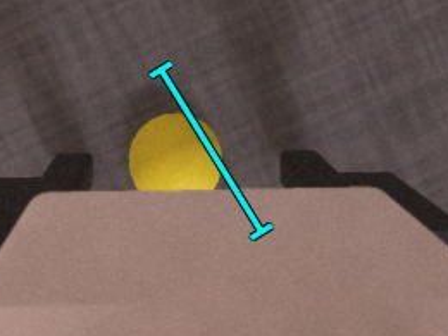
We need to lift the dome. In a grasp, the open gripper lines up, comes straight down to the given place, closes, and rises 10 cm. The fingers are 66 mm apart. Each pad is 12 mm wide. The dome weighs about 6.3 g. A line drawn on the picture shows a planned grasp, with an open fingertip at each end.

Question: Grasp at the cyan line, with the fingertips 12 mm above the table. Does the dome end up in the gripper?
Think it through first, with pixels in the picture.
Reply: Open fingertips: (161, 69) and (261, 231)
Way in: clear.
The fingers overlap it by 3 mm from their tips.
They meet a corner or a slope.
That's too steep for friction to hold.
Answer: No
